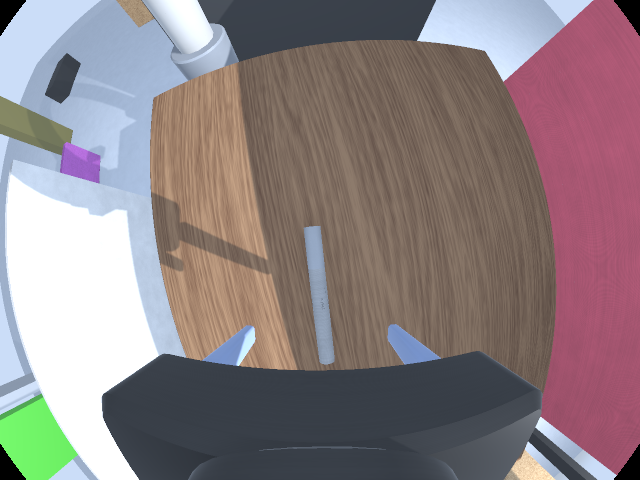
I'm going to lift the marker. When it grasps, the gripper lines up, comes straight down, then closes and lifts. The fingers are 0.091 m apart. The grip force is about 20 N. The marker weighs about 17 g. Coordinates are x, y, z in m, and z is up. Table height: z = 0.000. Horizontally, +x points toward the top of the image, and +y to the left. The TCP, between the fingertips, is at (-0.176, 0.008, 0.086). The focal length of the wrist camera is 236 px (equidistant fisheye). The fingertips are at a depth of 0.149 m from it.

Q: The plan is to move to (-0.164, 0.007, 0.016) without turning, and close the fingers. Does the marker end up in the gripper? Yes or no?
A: No

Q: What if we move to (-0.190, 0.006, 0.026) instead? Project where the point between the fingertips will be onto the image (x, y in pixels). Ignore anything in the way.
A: (324, 324)

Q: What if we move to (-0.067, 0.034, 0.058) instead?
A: (288, 182)

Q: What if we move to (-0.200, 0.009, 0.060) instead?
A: (320, 349)

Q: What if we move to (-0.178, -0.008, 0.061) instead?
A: (341, 325)
